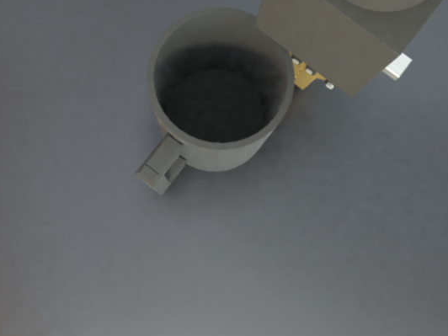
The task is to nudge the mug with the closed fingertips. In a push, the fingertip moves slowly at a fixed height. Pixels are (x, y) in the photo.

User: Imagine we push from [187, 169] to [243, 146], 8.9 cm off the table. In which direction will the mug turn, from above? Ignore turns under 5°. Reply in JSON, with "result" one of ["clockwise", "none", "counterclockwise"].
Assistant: {"result": "counterclockwise"}
